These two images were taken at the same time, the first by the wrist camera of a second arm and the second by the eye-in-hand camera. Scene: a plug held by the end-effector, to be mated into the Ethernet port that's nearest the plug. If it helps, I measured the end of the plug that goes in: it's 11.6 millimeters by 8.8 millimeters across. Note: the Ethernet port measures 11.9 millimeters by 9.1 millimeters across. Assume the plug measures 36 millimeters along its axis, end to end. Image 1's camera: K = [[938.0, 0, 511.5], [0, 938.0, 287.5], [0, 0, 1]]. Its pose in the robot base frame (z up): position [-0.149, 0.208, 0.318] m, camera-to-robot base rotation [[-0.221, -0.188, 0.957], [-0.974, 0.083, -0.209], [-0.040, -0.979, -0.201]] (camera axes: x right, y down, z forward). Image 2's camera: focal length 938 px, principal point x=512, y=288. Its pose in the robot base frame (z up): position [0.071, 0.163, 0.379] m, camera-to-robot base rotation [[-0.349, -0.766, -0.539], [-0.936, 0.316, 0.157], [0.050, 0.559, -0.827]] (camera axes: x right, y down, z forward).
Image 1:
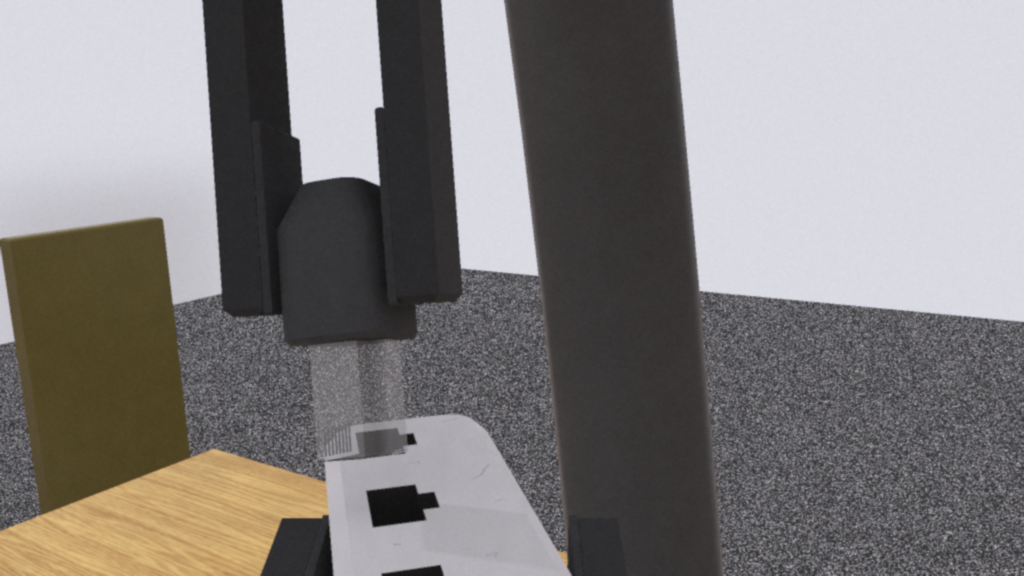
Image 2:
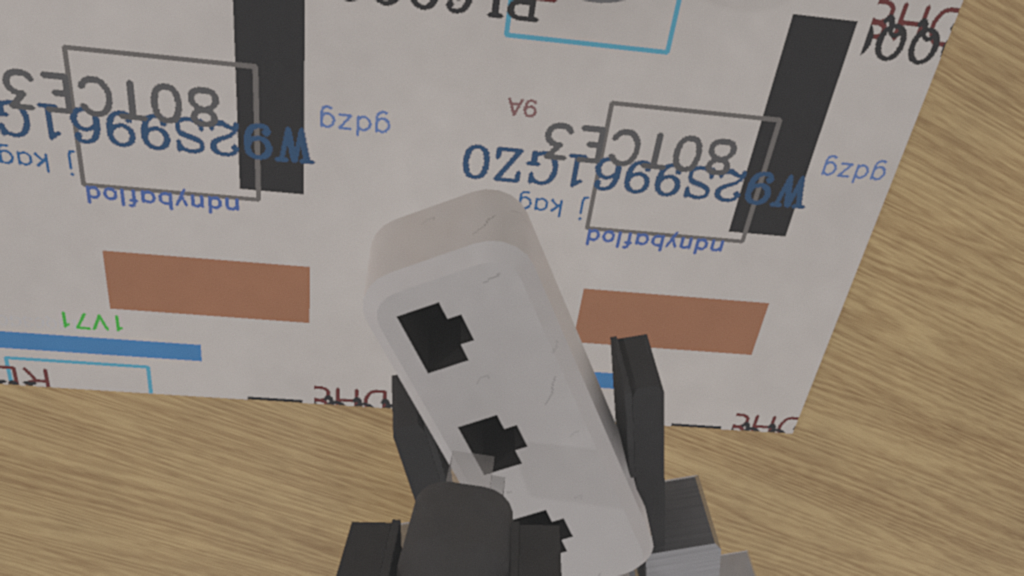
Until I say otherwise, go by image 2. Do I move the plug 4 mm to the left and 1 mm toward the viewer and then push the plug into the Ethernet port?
Not yet. That move goes the wrong way. Tilt the plug's back end 5° to the right and 17° away from the viewer, pivoting on its tip. Turn it 29° anticlockwise, as seen from its back end. Move the plug 4 mm to the right and 1 mm toward the viewer. Then slide it straight in.
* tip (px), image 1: x=361, y=456
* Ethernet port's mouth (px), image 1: x=395, y=504
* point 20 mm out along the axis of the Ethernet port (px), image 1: x=384, y=360
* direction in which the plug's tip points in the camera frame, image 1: [0.09, 0.99, -0.10]
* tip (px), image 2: x=469, y=485
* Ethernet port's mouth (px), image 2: x=490, y=445
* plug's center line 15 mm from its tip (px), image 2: x=460, y=536
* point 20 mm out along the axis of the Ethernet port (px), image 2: x=494, y=540
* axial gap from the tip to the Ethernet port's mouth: 7 mm
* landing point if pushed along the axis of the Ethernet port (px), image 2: x=468, y=452
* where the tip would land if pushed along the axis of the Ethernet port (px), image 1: x=365, y=508
